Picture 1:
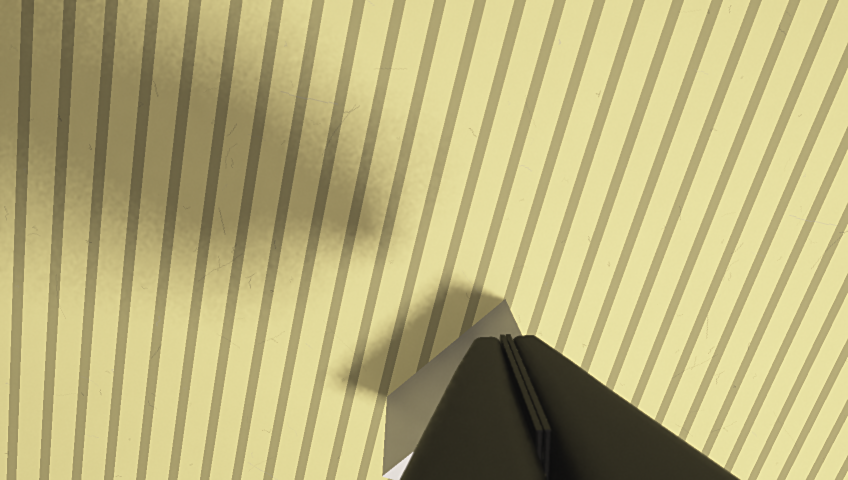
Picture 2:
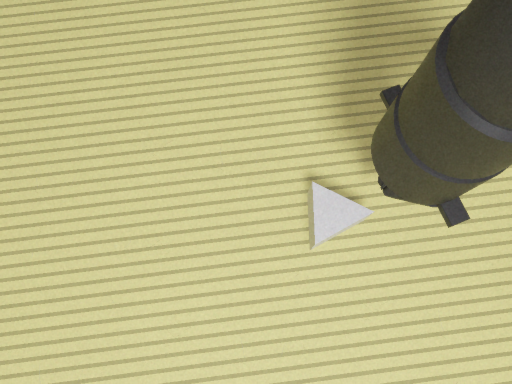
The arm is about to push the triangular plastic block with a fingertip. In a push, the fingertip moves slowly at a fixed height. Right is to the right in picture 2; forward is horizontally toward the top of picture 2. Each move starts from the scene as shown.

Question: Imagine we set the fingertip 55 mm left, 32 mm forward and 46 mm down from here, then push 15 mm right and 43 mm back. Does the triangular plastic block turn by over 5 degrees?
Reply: Yes.

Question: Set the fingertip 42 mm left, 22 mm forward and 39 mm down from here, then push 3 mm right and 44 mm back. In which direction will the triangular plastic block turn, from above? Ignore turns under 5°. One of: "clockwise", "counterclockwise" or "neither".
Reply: counterclockwise

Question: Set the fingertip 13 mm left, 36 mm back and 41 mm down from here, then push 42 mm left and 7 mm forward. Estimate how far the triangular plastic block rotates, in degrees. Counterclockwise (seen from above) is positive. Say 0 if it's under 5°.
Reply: -22

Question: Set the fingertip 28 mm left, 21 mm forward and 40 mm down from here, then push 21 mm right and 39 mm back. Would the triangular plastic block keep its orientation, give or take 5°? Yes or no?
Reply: No

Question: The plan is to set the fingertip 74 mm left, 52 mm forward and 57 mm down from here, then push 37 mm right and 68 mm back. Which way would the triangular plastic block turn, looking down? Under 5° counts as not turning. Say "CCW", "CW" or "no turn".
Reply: CCW

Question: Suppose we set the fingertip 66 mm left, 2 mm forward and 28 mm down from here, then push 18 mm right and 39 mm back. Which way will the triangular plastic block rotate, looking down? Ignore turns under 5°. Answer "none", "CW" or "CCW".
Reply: CCW
